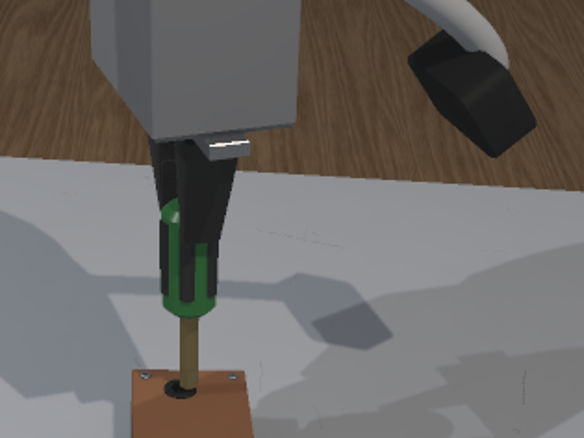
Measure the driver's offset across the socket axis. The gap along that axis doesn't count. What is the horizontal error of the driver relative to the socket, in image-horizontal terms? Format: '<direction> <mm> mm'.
right 3.5 mm
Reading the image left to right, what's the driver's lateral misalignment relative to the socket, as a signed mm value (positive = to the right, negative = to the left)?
+3.5 mm
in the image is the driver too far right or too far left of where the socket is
too far right
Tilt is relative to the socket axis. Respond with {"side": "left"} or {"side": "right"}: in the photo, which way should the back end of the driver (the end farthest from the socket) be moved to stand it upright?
{"side": "right"}
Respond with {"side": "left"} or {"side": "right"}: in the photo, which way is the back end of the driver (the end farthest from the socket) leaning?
{"side": "left"}
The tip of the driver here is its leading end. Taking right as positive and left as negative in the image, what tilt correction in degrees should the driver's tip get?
-2°
